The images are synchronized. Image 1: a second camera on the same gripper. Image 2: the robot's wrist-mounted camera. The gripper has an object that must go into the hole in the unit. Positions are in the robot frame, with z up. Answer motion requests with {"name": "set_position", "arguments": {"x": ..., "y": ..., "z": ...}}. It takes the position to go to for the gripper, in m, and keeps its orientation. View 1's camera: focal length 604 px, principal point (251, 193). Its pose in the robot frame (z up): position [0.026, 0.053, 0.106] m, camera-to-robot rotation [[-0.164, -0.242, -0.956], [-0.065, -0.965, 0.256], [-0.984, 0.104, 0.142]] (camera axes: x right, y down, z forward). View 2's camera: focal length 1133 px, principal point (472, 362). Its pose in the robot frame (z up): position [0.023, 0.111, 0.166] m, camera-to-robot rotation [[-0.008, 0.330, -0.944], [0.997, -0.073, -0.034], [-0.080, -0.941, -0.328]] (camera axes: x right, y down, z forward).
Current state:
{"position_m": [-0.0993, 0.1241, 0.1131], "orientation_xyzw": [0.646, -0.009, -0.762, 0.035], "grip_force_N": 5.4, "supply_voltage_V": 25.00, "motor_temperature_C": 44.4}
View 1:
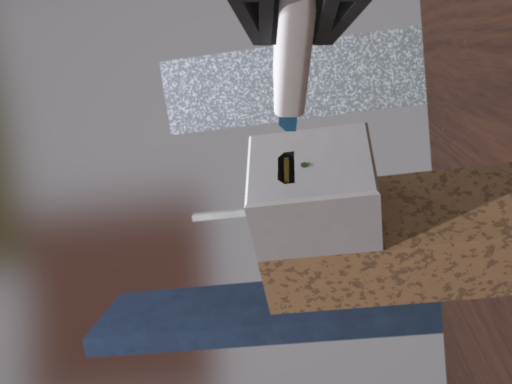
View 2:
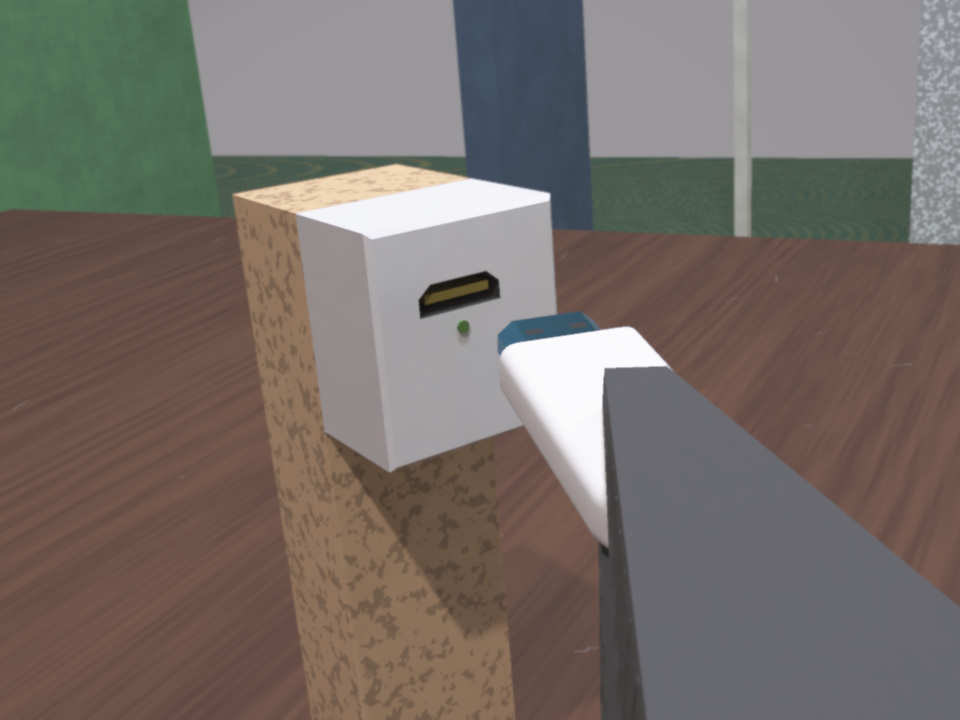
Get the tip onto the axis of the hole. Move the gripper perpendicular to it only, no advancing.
{"name": "set_position", "arguments": {"x": -0.0978, "y": 0.1219, "z": 0.1156}}
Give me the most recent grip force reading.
5.4 N
